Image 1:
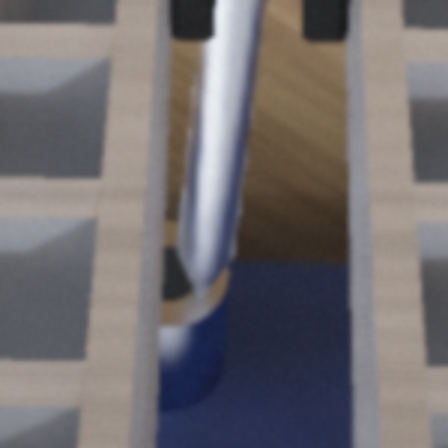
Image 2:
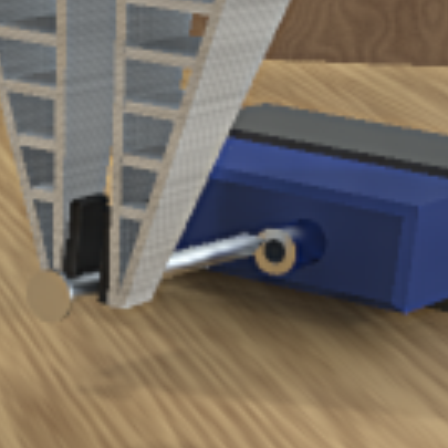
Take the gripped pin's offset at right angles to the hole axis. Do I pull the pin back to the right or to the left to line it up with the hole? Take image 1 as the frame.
left
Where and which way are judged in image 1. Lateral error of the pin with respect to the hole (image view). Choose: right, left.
Right
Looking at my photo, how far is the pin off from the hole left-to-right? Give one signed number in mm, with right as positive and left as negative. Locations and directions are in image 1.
+2.2 mm
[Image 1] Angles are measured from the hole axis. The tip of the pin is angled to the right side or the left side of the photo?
It is angled to the left side.
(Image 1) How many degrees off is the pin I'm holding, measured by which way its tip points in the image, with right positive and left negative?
-2.8°
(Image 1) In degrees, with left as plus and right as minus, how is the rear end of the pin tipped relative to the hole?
-2.8°
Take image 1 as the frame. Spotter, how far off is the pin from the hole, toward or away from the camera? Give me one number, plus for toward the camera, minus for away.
+1.6 mm
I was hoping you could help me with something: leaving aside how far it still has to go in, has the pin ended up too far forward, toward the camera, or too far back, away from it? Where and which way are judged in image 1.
forward
